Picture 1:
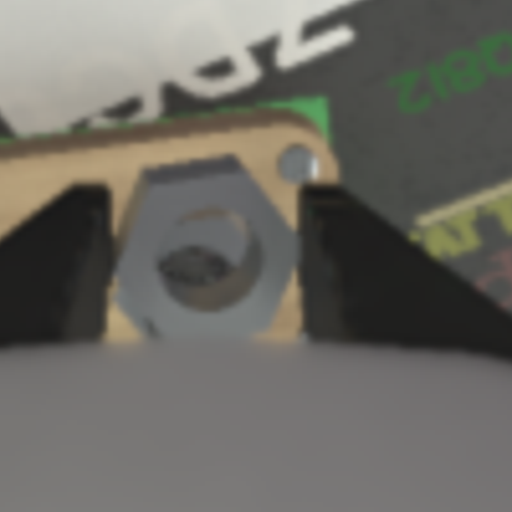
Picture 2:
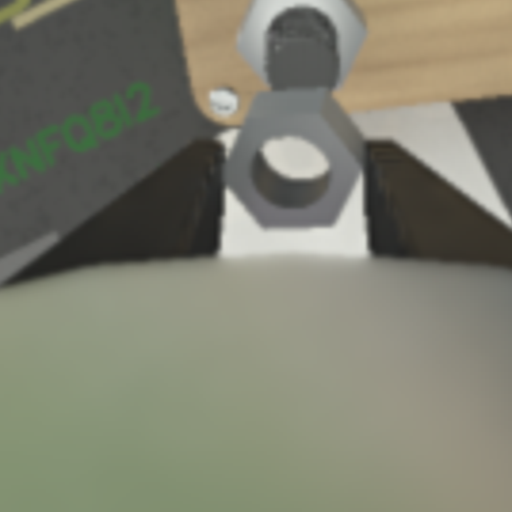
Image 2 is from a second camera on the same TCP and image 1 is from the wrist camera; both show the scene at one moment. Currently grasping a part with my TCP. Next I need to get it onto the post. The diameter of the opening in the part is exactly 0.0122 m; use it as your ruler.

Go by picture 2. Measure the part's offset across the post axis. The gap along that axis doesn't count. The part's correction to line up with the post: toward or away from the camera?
Toward
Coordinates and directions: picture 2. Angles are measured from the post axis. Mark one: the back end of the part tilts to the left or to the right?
left
